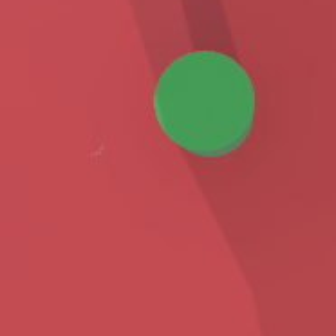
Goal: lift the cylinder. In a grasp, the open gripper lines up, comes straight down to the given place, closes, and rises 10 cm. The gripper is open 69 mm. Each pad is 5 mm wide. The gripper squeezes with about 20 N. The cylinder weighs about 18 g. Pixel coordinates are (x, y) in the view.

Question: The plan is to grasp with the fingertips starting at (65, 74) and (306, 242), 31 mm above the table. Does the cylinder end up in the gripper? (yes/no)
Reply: no
